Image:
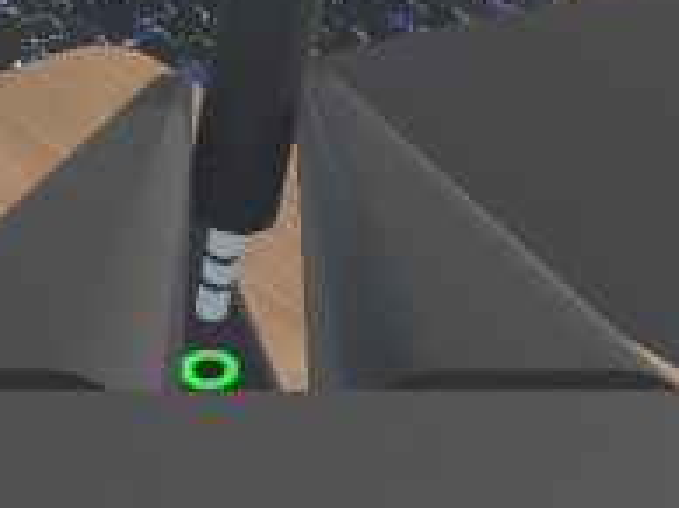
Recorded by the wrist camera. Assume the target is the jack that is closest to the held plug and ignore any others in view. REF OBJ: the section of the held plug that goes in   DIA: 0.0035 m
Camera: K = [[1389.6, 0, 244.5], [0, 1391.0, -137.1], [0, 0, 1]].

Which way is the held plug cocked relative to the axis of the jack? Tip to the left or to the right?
Left

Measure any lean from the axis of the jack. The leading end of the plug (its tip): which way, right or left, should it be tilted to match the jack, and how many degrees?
Right, 10°

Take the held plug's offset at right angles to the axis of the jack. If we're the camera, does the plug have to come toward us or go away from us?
toward us
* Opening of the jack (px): (209, 369)
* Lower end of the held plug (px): (210, 314)
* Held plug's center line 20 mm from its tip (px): (240, 158)
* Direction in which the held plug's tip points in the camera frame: [-0.17, 0.93, 0.31]
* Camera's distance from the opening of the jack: 16.5 cm
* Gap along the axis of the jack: 6.3 mm
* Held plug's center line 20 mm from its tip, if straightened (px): (209, 154)
